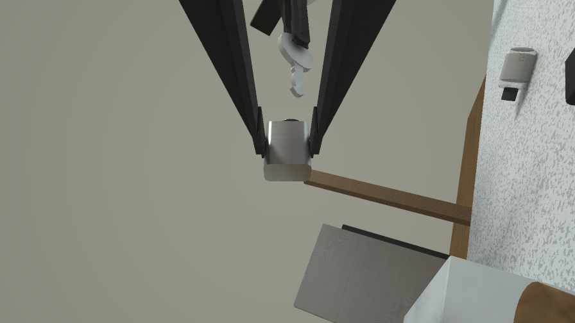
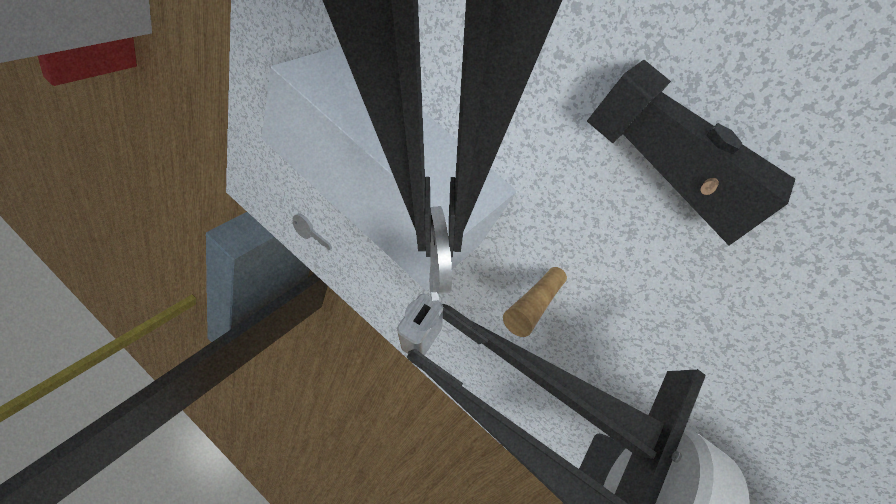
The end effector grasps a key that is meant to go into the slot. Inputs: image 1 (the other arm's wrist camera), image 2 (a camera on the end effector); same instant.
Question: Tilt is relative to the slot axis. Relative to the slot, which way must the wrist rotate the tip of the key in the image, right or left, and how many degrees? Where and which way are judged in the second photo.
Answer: Right, 2 degrees

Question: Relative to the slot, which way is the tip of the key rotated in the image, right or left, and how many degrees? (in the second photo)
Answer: Left, 2 degrees

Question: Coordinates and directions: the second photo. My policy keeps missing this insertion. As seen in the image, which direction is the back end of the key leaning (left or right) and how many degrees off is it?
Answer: Right, 2 degrees

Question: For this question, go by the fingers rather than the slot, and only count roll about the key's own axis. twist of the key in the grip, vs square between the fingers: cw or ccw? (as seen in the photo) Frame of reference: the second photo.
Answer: ccw

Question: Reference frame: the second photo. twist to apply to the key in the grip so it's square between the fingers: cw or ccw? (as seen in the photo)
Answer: cw

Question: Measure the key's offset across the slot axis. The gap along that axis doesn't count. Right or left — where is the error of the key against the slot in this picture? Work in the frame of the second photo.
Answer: Right

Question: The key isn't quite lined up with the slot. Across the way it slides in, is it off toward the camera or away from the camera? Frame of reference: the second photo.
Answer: away

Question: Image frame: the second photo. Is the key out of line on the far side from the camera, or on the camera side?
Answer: On the far side from the camera, 0.9 mm.

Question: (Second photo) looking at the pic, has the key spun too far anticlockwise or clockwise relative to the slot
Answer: anticlockwise
